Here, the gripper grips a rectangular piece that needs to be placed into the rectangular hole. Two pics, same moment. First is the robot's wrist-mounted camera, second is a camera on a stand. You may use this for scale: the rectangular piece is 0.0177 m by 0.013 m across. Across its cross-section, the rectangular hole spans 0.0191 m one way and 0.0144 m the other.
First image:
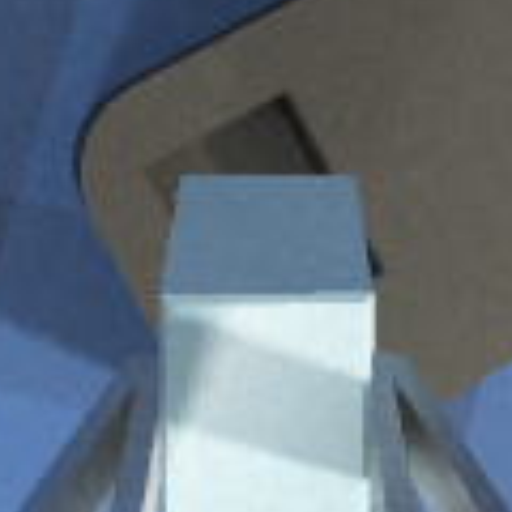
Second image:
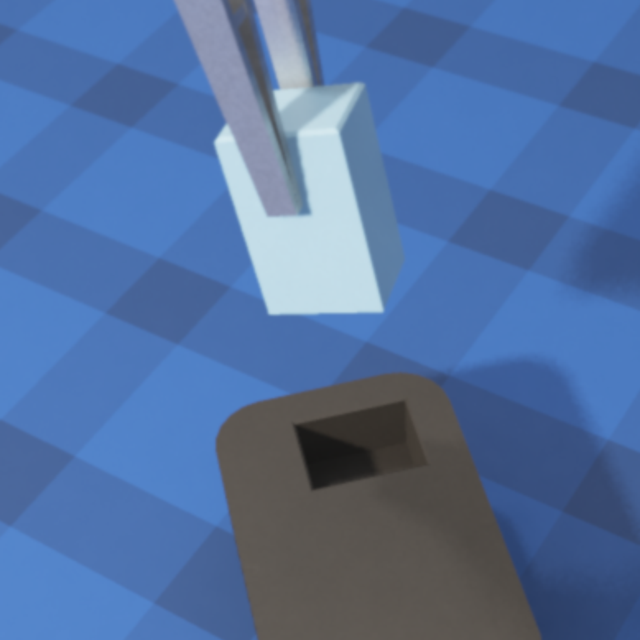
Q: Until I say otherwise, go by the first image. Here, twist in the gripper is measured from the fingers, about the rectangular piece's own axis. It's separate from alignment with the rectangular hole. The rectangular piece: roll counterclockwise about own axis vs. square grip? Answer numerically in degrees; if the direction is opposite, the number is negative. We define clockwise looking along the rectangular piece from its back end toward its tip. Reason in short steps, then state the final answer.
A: Across its tip, its midline runs from (187, 286) to (346, 285)
Square in the fingers, that would run from (187, 286) to (346, 285)
So it's rolled about 0°
So: 0
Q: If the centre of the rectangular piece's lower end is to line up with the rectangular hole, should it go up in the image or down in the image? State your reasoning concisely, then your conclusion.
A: Tip at (267, 285), rectangular hole at (265, 219)
Gap along the axis ≈ 30.8 mm
Pushed straight in, it lands at (225, 250)
Its miss has a component of 29.7 px down in the image
Scale that way ≈ 10.82 px/mm
Offset = 29.7 / 10.82 = 2.7 mm
So: up
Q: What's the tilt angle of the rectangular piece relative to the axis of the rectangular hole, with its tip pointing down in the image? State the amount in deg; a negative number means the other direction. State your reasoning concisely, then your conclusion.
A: Tip at (267, 285)
20 mm back along its center line: (266, 378)
If it were straight, that would be at (305, 317)
The difference has a component of 61.3 px down in the image
At about 14.99 px/mm, that's 61.3 / 14.99 = 4.1 mm
Its back end leans asin(4.1 / 20) = 12° that way, so its tip points up in the image
So: -12
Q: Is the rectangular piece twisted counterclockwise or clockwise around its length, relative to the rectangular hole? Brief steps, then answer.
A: Across its tip, its midline runs from (187, 286) to (346, 285)
Matched to the rectangular hole, that would run from (197, 321) to (337, 250)
So it's rolled about 28° clockwise
So: clockwise
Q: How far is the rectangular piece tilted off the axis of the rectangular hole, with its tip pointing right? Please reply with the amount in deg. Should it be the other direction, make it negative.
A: 7
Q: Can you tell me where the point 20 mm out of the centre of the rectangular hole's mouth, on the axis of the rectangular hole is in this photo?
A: (295, 237)
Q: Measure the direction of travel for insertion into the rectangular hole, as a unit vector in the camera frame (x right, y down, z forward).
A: [-0.27, 0.02, 0.96]
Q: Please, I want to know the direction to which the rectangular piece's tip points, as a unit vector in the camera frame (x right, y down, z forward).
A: [-0.14, -0.19, 0.97]
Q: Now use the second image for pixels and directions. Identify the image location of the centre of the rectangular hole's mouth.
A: (360, 442)
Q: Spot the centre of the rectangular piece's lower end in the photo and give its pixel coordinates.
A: (338, 289)
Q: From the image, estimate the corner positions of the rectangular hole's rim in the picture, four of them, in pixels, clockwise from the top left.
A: (294, 422), (404, 398), (427, 462), (313, 488)
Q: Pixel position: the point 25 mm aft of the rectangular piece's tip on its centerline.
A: (297, 138)
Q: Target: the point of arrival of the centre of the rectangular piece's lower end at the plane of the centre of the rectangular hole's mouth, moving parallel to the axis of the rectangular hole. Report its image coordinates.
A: (349, 423)
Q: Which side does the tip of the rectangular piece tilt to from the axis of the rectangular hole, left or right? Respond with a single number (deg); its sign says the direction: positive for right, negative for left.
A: 9
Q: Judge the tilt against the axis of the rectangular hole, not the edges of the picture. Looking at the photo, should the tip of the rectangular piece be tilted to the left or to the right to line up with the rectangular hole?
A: To the left.
